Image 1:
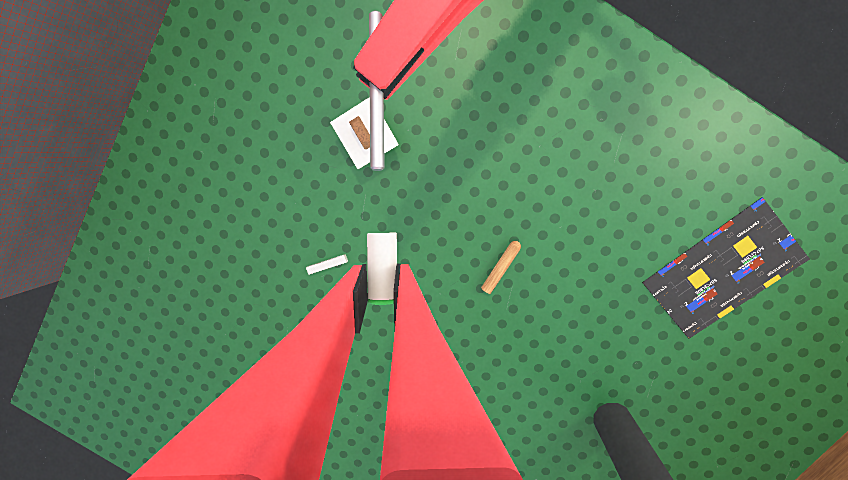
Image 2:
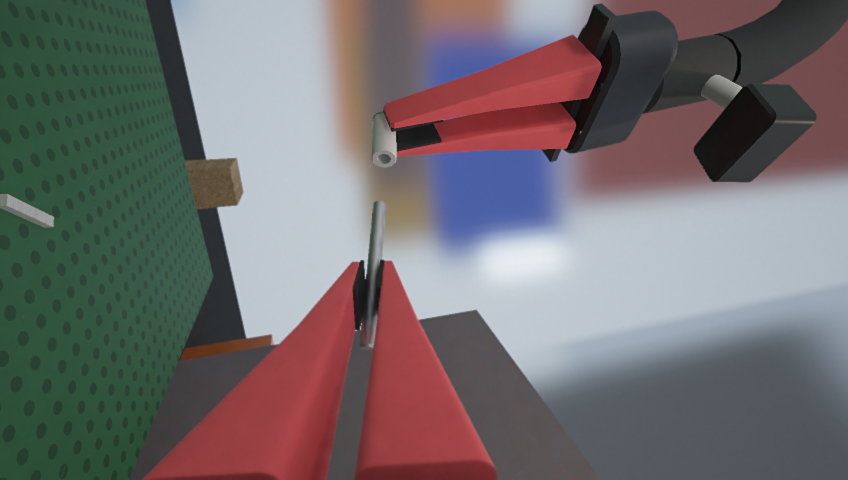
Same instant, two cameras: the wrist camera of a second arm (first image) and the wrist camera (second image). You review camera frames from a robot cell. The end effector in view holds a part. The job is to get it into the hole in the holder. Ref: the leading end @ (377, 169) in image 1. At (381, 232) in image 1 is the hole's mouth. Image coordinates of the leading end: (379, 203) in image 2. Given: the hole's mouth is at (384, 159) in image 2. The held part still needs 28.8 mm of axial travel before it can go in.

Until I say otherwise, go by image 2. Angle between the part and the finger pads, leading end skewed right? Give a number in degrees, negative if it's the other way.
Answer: 3.2
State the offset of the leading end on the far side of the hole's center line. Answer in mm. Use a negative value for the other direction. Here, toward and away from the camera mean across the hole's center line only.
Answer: 2.0
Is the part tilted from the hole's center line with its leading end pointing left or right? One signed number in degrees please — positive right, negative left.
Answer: 3.2
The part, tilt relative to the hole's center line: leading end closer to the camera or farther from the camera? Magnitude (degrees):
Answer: 0.4° closer
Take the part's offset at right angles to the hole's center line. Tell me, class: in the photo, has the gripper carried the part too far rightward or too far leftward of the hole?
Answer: It has carried it too far leftward.
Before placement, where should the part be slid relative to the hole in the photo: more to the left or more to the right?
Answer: It should be slid more to the right.
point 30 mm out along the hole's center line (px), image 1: (381, 166)
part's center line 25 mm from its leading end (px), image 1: (376, 115)
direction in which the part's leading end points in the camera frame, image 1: [0.01, 1.00, -0.04]
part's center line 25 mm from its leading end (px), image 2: (376, 245)
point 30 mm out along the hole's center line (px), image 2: (383, 202)
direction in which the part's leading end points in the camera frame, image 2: [0.00, -0.83, 0.56]
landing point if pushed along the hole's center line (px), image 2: (380, 161)
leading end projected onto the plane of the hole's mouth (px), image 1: (378, 232)
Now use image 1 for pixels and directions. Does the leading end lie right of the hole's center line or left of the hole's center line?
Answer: left
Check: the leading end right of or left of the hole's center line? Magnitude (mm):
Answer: 1.7 mm left
